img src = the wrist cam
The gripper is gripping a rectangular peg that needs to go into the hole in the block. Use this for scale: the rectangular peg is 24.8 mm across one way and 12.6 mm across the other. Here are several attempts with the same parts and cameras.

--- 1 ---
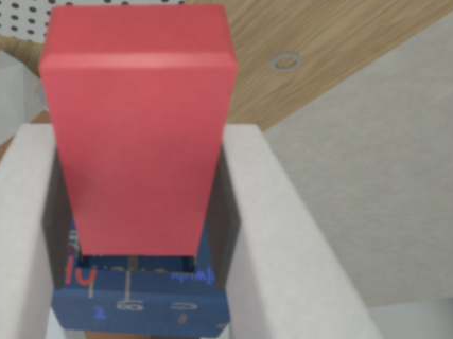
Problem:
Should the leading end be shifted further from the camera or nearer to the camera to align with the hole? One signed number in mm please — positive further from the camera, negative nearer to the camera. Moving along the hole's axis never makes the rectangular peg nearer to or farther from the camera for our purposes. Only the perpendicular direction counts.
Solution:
2
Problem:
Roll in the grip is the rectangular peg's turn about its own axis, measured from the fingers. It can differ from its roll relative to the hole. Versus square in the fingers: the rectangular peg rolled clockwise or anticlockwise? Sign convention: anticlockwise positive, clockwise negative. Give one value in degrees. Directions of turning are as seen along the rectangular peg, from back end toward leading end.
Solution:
0
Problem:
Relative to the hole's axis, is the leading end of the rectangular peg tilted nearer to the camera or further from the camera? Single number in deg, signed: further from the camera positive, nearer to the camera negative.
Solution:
-3
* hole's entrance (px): (136,237)

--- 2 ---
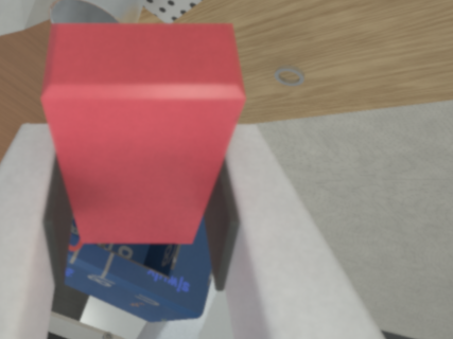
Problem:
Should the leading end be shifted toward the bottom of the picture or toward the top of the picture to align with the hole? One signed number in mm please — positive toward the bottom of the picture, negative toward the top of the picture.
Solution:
-1
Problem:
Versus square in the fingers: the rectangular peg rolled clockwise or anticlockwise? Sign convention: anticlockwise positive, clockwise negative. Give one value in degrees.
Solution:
0
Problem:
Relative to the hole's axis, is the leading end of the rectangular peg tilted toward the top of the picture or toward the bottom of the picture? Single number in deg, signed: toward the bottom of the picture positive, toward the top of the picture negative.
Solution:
7
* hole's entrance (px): (130,224)

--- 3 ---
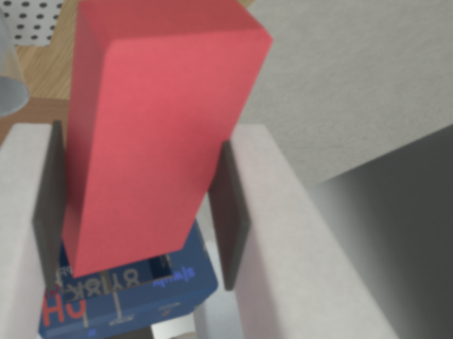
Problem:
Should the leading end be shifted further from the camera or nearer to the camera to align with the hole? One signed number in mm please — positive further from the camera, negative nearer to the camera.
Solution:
2
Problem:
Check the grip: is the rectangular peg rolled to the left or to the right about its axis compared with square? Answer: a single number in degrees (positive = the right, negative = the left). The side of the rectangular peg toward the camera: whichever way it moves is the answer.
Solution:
20
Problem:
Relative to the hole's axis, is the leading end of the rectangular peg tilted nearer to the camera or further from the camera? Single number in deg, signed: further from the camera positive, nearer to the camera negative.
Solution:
-14
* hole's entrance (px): (112,256)

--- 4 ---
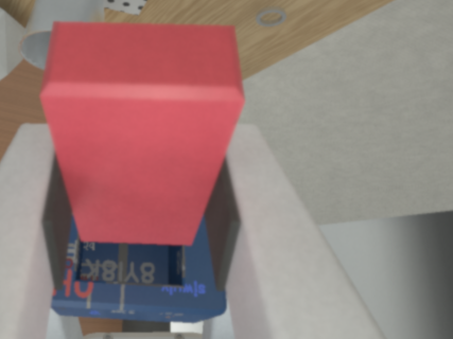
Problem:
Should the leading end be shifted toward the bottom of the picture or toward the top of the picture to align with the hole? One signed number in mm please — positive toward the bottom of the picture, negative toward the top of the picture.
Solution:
4
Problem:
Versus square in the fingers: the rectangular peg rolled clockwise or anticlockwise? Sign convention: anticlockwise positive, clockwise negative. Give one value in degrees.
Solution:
-2
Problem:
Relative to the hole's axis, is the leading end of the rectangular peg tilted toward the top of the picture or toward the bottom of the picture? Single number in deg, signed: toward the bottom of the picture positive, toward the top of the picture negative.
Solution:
5
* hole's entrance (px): (130,250)

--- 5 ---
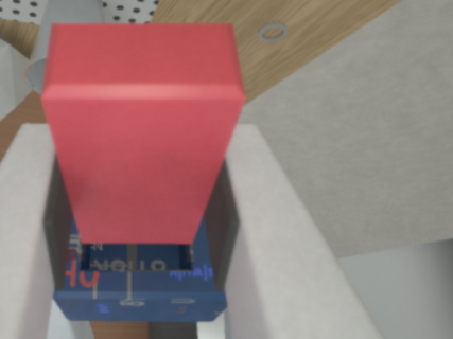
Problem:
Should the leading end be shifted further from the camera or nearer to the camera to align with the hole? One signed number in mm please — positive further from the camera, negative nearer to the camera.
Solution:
0
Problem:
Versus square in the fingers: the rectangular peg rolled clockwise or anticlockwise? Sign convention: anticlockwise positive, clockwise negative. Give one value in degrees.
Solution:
0
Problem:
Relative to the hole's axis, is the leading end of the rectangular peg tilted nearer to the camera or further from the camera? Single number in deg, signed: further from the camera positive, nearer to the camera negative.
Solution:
0
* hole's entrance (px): (135,237)
